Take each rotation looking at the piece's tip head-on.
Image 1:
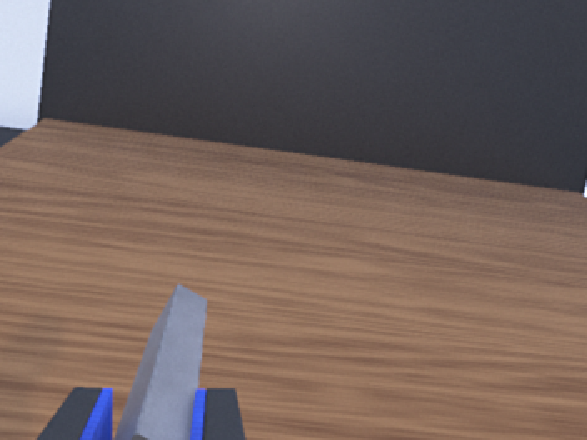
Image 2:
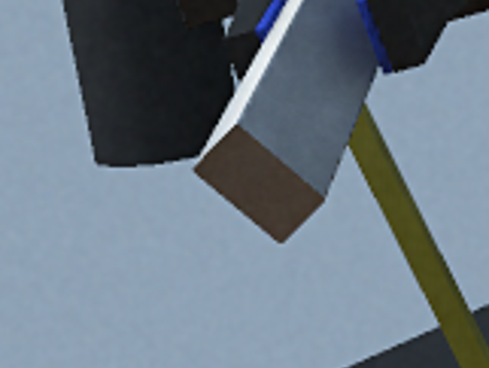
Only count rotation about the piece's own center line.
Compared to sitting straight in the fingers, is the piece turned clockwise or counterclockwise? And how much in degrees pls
counterclockwise, 29 degrees

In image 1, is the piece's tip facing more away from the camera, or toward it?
away
